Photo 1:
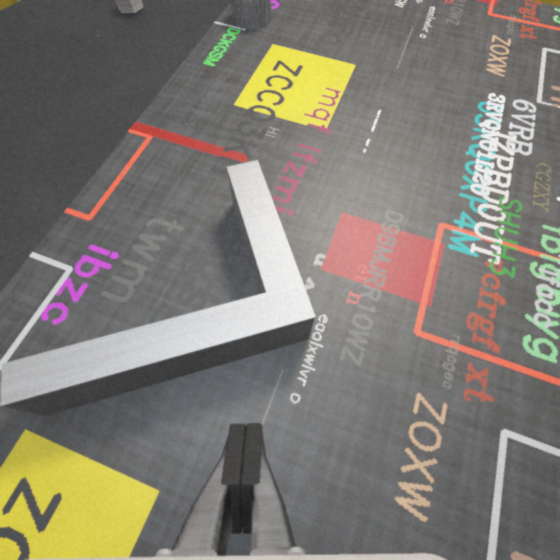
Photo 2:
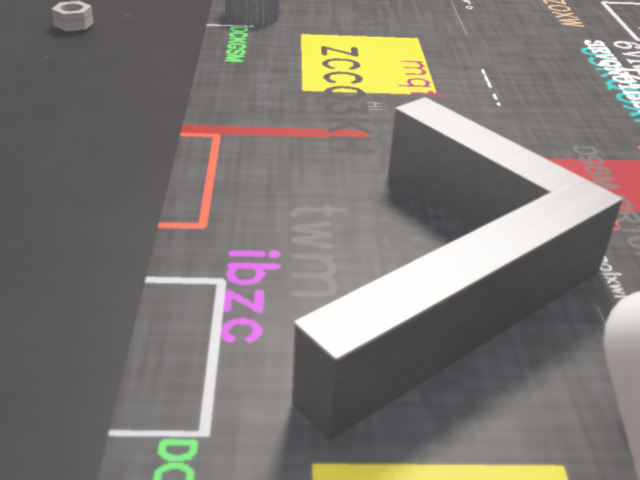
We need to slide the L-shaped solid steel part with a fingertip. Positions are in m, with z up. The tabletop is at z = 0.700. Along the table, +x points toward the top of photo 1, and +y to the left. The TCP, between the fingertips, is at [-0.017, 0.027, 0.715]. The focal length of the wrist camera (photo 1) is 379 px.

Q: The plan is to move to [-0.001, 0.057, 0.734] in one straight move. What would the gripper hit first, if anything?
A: Nothing

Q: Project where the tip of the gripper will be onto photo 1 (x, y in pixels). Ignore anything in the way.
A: [167, 398]

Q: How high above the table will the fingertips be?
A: 0.034 m
